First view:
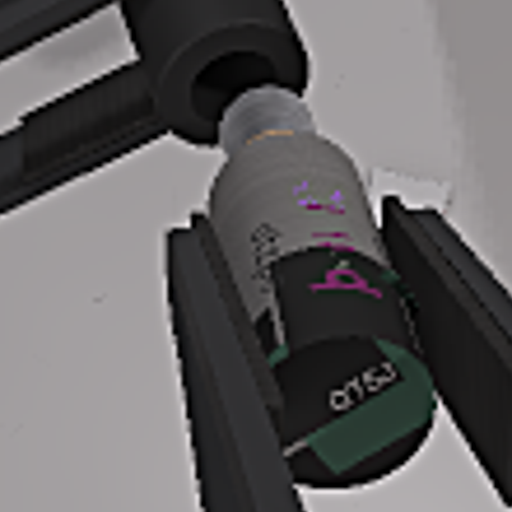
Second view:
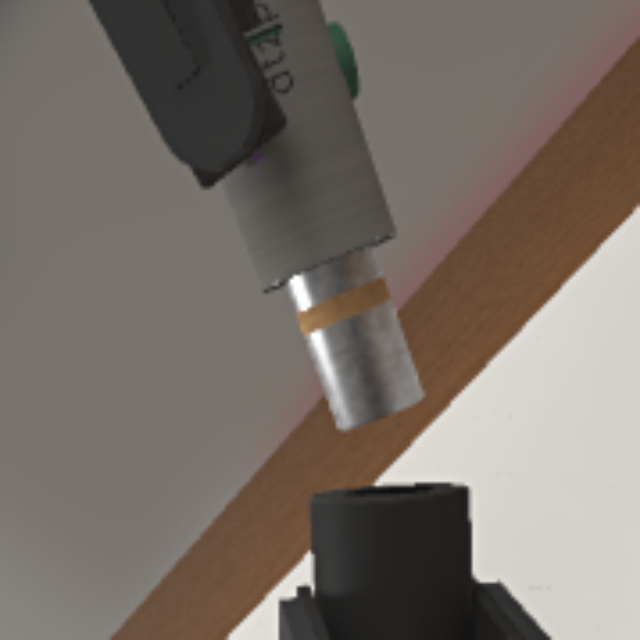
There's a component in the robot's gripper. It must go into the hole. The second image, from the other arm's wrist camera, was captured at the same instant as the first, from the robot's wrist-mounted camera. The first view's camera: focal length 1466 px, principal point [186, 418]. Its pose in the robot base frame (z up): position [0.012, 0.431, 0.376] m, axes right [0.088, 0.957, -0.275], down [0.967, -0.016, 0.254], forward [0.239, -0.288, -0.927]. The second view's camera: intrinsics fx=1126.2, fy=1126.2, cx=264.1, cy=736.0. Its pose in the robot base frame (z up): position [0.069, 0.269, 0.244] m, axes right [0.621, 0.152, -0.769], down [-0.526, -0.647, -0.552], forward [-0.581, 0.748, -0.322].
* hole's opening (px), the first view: [234, 88]
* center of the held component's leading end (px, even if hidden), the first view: [266, 127]
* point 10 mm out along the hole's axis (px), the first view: [257, 144]
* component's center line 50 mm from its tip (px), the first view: [334, 390]
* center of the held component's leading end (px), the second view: [381, 414]
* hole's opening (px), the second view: [388, 491]
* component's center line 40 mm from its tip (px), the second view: [251, 46]
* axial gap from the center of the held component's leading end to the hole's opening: 9 mm
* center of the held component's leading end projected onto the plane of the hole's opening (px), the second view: [384, 490]
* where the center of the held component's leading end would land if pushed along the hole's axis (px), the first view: [245, 79]
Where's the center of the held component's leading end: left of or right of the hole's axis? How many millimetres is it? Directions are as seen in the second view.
0 mm
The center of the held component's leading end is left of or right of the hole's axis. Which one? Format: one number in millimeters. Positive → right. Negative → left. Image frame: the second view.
0
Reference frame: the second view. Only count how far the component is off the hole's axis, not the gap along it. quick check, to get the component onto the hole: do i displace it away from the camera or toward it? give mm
toward the camera, 2 mm
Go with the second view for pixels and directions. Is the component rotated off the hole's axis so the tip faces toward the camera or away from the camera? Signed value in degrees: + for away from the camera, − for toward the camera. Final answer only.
4
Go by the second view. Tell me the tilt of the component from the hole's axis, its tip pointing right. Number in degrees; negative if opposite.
18
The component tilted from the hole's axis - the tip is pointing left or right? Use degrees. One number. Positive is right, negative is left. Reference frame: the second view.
18
